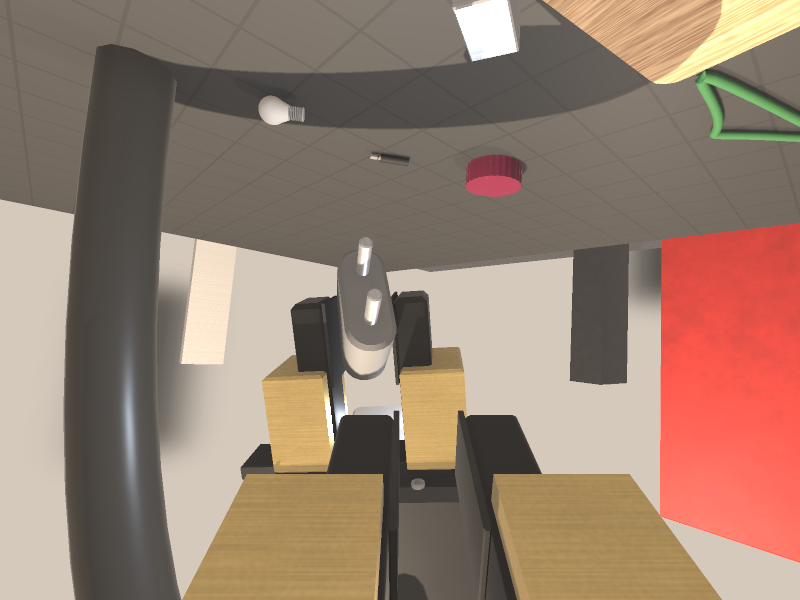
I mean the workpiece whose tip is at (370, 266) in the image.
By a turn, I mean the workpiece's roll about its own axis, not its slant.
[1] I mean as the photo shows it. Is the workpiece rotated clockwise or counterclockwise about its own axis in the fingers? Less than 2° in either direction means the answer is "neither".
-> Counterclockwise
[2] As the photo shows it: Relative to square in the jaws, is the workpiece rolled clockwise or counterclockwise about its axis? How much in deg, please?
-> 10.2° counterclockwise
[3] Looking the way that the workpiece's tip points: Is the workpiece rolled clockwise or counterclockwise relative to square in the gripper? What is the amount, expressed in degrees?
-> 10.2° clockwise
